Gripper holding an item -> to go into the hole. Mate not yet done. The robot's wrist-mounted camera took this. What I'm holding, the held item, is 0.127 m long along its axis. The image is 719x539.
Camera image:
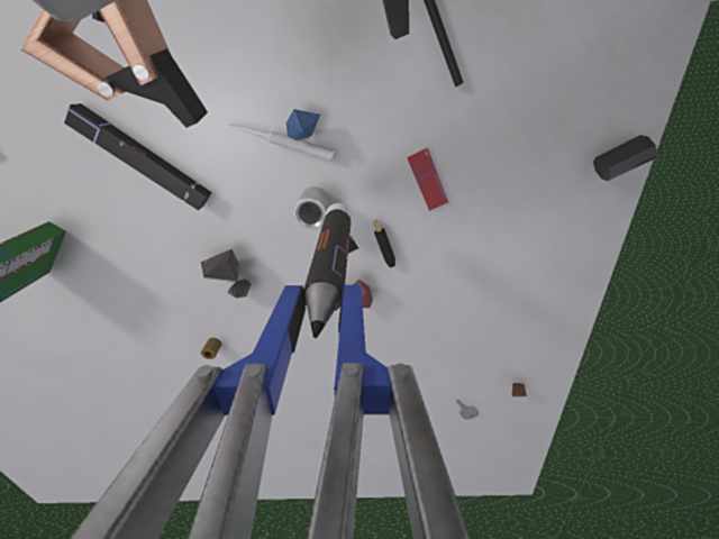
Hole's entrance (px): (309, 214)
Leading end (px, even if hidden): (338, 215)
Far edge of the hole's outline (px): (306, 224)
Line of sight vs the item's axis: 21.5°
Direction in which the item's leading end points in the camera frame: [0.02, -0.49, 0.87]
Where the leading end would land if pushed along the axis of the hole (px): (341, 202)
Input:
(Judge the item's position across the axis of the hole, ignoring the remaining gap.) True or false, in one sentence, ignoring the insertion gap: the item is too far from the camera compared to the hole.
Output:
False, it is not too far from the camera.
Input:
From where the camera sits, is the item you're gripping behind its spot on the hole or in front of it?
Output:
In front
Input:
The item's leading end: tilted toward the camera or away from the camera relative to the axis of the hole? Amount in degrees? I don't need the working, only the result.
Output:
Away, 0.5°
